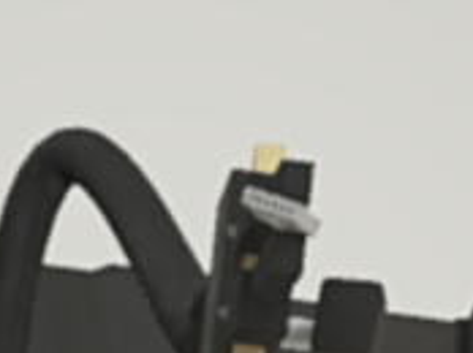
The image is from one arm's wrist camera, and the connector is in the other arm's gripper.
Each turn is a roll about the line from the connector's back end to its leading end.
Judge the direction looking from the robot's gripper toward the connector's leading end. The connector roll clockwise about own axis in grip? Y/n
No

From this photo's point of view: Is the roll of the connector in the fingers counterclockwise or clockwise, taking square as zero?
Clockwise

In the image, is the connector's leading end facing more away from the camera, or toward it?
Toward
